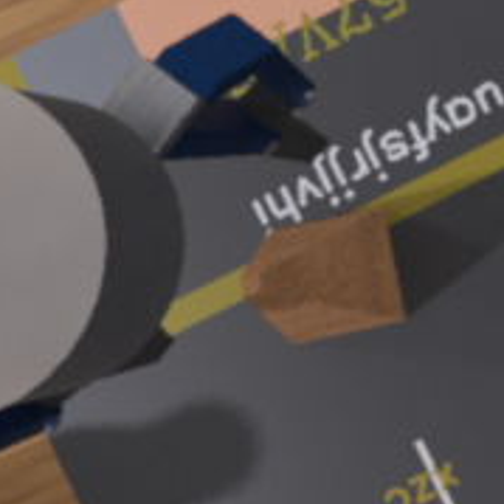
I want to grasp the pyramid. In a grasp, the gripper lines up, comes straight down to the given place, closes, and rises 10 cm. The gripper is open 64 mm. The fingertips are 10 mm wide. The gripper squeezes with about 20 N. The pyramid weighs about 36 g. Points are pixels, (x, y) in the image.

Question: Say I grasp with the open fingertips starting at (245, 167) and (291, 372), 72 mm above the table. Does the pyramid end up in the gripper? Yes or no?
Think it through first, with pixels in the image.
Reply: Way in: clear.
The fingers overlap it by 22 mm from their tips.
Width at the pads: 13 mm
Once gripped, the pads press on it about 10° from head-on.
Weight: about 36 g
Center of mass: (316, 277), 1 mm horizontally from the middle of where it's gripped
The pads can hold that.
Answer: Yes
